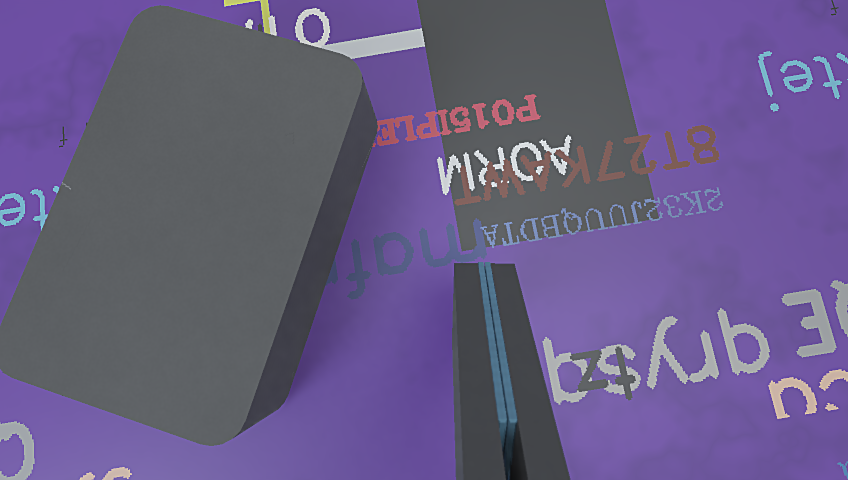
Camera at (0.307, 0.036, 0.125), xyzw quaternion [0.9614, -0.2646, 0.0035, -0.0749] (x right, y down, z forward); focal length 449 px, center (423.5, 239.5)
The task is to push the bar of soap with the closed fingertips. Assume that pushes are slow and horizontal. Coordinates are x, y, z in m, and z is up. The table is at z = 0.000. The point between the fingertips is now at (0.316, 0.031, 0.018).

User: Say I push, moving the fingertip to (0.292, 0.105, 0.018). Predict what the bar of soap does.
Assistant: It slides, and turns counterclockwise by about 30° (seen from above).

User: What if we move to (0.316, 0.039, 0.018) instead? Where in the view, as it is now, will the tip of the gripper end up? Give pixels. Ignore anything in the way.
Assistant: (464, 274)

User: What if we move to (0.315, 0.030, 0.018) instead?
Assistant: (482, 307)

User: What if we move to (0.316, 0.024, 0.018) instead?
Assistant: (497, 327)
